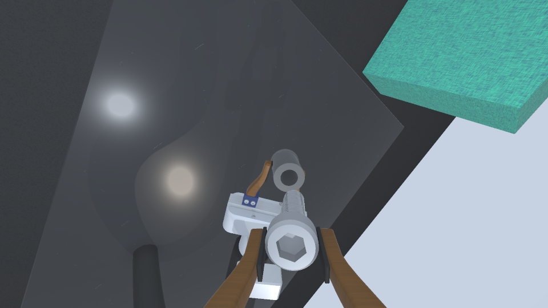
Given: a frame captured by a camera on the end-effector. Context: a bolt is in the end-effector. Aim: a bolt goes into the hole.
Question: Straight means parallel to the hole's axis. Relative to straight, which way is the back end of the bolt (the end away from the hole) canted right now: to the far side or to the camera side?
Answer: Camera side

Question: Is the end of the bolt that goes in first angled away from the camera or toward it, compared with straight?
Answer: away

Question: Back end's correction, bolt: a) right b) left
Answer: a

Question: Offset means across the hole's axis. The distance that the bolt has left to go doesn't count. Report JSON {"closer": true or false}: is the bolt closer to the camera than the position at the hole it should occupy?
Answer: {"closer": false}

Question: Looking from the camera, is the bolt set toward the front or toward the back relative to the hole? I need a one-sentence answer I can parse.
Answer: It is set toward the back.
